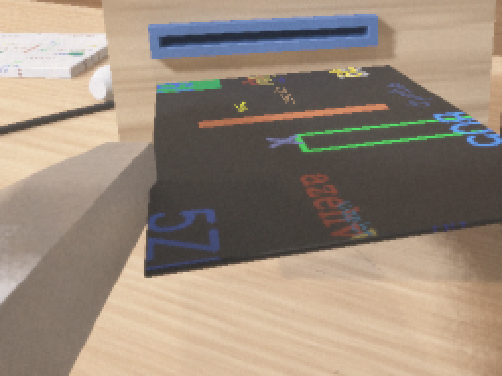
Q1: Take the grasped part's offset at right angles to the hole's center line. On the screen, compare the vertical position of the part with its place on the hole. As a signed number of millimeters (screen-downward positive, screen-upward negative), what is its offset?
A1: +1.9 mm
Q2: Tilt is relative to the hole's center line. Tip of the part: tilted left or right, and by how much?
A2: Left by 4°
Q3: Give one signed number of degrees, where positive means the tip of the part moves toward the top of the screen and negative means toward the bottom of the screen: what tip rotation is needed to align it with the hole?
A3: 5
